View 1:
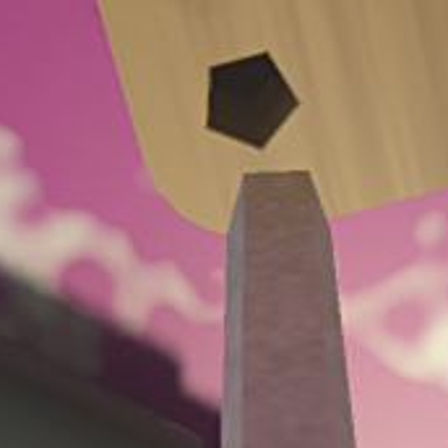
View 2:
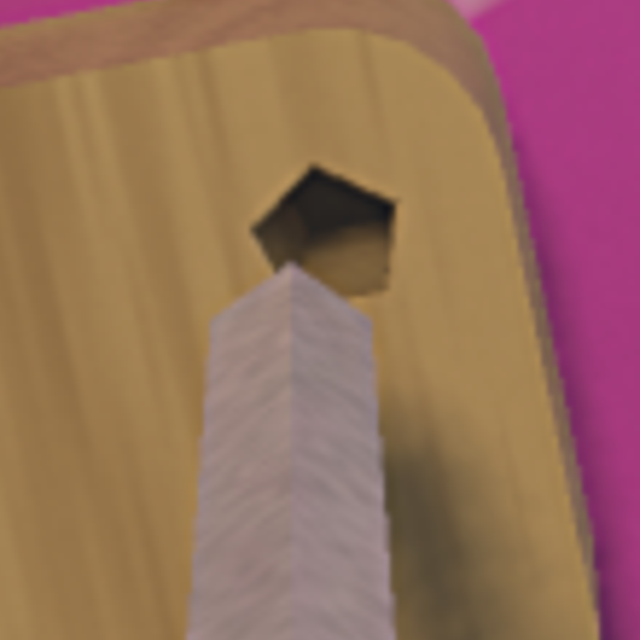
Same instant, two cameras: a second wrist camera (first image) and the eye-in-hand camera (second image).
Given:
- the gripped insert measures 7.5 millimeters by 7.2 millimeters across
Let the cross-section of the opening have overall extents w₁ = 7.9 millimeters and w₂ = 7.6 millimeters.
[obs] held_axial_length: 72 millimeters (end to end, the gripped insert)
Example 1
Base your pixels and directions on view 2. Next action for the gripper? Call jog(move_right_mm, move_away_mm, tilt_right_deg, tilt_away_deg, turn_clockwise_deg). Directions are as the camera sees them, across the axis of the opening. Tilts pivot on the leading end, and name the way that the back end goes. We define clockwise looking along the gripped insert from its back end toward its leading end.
jog(1.0, 1.7, -3, 1, -12)
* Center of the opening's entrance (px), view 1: (249, 100)
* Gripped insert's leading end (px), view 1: (278, 215)
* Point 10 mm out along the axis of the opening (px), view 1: (255, 133)
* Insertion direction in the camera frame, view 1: [-0.09, -0.51, 0.85]
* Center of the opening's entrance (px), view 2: (328, 241)
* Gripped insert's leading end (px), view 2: (290, 344)
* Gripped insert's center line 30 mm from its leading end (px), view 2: (290, 554)
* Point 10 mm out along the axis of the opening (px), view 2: (319, 293)
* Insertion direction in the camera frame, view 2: [0.05, -0.16, 0.99]
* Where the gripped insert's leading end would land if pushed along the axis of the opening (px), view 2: (314, 207)
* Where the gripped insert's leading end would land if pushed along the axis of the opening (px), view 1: (258, 121)
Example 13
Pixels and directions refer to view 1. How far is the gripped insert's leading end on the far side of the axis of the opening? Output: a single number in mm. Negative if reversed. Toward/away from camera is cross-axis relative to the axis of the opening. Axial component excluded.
1.9
